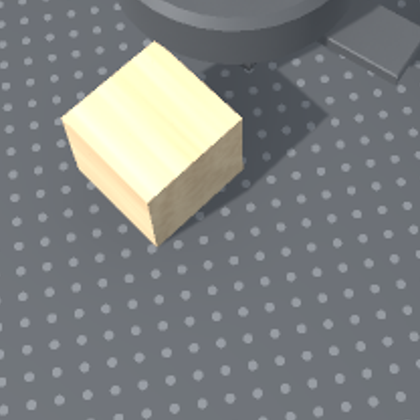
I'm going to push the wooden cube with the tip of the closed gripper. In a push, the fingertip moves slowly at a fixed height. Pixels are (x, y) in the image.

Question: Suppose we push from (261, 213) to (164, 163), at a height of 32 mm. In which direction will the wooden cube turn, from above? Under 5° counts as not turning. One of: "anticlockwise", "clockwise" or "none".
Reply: clockwise
